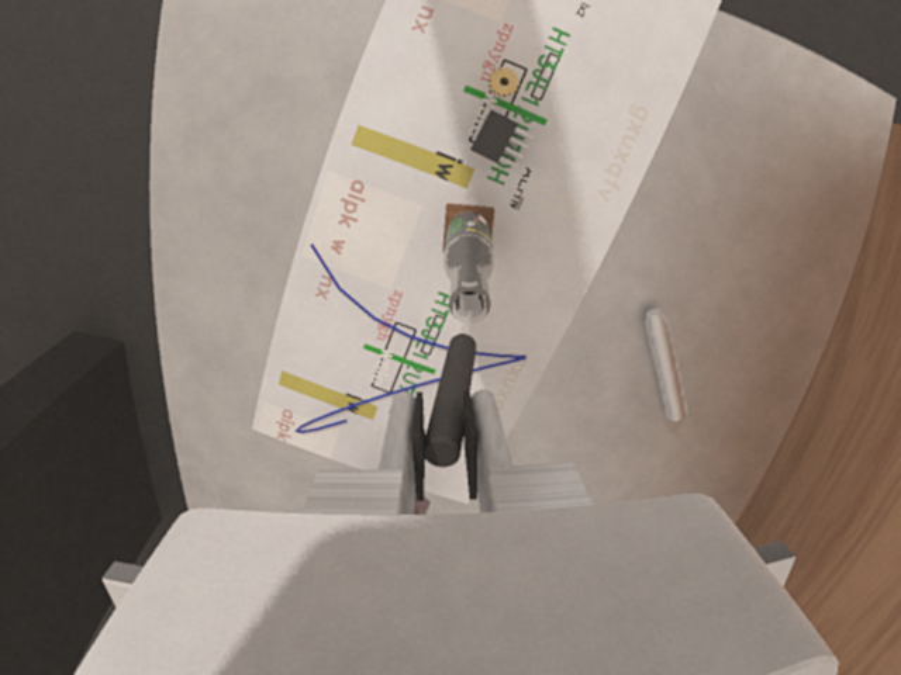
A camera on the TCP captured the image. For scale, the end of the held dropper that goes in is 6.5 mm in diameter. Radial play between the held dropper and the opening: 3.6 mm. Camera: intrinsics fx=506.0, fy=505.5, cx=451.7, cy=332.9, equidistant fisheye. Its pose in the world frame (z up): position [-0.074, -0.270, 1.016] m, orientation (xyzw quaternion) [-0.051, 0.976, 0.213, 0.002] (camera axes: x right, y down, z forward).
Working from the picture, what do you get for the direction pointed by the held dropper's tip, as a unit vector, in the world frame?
[-0.08, -0.01, -1.00]

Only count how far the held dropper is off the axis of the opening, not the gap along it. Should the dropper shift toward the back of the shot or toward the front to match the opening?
Toward the back

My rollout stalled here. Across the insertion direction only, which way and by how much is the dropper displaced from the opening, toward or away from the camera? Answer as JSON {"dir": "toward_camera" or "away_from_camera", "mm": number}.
{"dir": "toward_camera", "mm": 1.4}

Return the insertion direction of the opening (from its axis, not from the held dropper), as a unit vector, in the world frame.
[0.00, 0.00, -1.00]

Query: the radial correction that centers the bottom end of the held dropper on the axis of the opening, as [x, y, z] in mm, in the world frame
[-0.2, 1.4, 0.0]

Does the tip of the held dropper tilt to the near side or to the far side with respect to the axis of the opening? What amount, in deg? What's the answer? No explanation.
0°
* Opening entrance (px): (469, 304)
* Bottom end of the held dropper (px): (469, 312)
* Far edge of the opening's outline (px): (469, 318)
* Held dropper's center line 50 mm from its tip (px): (458, 365)
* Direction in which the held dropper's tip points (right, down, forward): [0.11, -0.41, 0.90]
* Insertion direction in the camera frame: [0.03, -0.42, 0.91]
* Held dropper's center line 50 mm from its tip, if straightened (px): (470, 365)
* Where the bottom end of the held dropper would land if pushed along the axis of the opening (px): (469, 302)
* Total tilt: 5°
